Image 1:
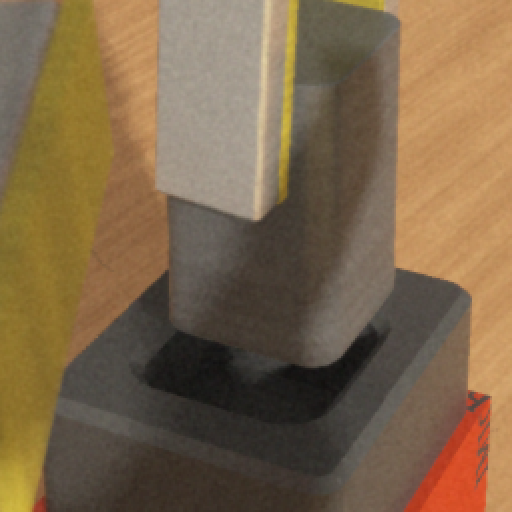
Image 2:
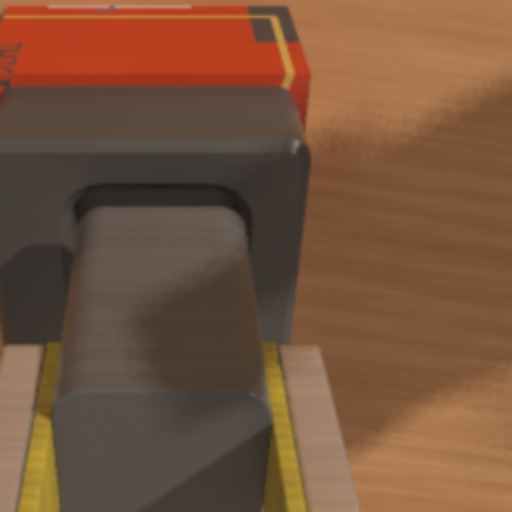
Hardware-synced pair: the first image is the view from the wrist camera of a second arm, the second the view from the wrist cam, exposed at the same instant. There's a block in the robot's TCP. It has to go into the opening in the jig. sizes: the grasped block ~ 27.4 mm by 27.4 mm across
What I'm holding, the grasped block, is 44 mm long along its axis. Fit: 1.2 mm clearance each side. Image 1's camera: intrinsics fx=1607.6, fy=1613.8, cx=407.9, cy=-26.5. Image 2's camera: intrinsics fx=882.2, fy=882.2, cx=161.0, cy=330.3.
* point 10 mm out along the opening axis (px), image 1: [262, 287]
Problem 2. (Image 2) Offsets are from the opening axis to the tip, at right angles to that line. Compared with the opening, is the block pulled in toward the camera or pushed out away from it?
Pulled in
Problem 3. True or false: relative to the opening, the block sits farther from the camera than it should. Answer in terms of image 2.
False
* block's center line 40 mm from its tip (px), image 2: [161, 447]
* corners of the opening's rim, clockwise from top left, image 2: [67, 194], [243, 194], [234, 332], [78, 332]
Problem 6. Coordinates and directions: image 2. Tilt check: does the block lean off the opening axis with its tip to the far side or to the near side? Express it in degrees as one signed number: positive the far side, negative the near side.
0
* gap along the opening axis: 9 mm
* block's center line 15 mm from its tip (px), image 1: [284, 214]
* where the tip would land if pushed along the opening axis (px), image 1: [285, 353]
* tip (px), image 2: [161, 276]
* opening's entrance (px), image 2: [155, 267]
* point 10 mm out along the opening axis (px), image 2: [155, 299]
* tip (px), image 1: [284, 301]
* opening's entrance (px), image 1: [263, 342]
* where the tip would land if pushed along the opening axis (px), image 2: [161, 246]
